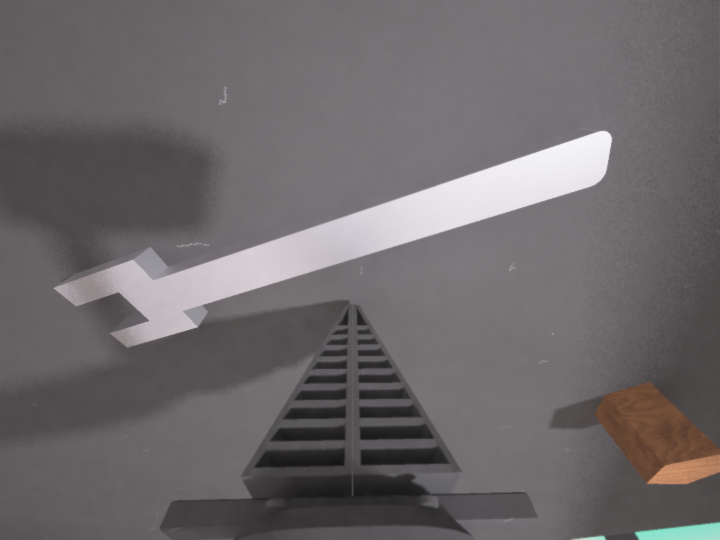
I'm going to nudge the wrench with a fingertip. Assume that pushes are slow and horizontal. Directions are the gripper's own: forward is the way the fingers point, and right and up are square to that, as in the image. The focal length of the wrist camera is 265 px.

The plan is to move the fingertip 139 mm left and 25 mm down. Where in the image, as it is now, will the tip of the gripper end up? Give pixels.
(101, 349)

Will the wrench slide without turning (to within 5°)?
Yes.
